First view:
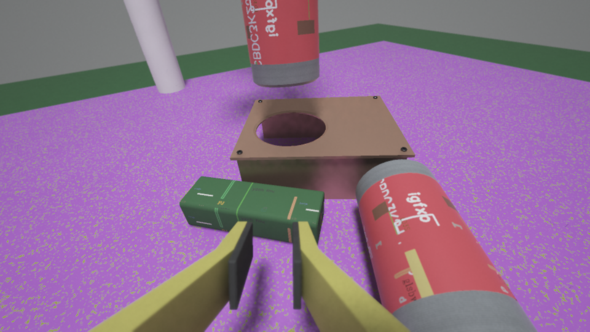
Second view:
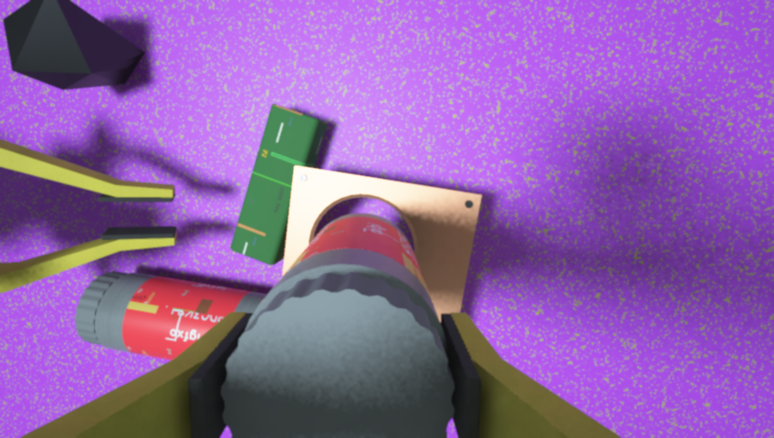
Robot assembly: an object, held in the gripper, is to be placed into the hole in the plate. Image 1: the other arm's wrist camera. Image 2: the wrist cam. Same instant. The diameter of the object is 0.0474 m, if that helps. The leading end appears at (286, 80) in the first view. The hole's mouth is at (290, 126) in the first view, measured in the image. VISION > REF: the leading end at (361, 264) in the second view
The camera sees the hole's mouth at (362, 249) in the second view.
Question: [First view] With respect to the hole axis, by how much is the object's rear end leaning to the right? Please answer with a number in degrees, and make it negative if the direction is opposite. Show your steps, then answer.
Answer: Leading end at (286, 80)
30 mm back along its center line: (282, 33)
If it were straight, that would be at (283, 34)
The difference has a component of 0.6 px to the left
At about 1.53 px/mm, that's 0.6 / 1.53 = 0.4 mm
Its rear end leans asin(0.4 / 30) = 1° that way, so its leading end points to the right
So: -1

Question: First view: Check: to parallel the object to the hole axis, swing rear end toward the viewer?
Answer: yes

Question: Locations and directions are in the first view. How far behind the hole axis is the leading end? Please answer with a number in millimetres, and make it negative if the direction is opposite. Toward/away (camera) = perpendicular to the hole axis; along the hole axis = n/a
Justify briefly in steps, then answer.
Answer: The first view: leading end at (286, 80), hole at (290, 126)
The second view: leading end at (361, 264), hole at (362, 249)
Let g be the gap along the axis, d the offset away from the first view's camera, and s the offset to the right in the first view
s ≈ -0.6 mm
In the first view it looks 32.4 mm out along the axis: 0.88 g + 0.47 d = 32.4
In the second view it looks 4.2 mm across the axis (right is positive): 0.81 d + 0.59 s = 4.2
Solving: g = 33.8 mm, d = 5.6 mm
So: 5.6

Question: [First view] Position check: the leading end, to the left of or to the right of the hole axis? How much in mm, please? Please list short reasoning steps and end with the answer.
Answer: Leading end at (286, 80), hole at (290, 126)
Gap along the axis ≈ 33.7 mm
Pushed straight in, it lands at (289, 122)
Its miss has a component of 0.8 px to the left
Scale that way ≈ 1.26 px/mm
Offset = 0.8 / 1.26 = 0.6 mm
So: 0.6 mm left
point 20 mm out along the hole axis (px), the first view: (289, 101)
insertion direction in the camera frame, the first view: [0.05, 0.79, 0.61]
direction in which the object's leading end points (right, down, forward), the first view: [0.07, 0.87, 0.49]
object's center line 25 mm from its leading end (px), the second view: (358, 280)
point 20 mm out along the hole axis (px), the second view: (354, 258)
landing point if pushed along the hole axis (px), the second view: (372, 248)

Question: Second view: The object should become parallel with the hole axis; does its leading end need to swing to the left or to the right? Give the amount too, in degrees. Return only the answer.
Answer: 8 degrees right

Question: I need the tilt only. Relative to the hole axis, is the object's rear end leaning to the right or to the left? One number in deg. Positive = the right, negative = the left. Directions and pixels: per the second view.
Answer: 8
